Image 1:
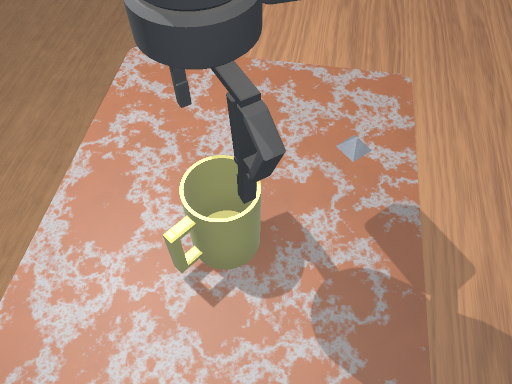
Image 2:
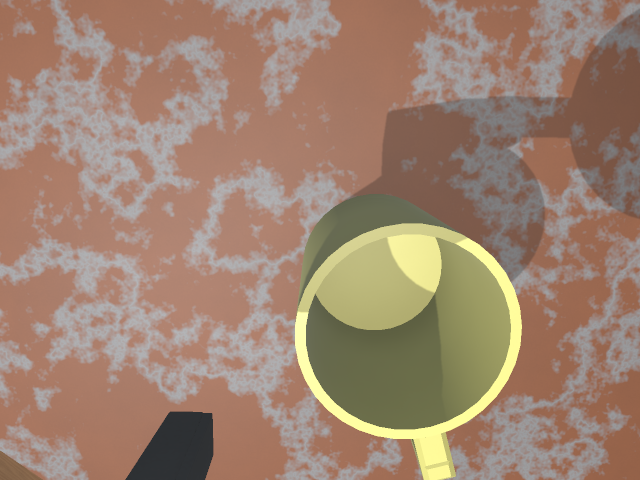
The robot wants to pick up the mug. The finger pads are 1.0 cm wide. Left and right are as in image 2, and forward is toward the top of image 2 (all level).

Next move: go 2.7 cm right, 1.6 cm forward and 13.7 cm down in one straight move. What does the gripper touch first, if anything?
The mug
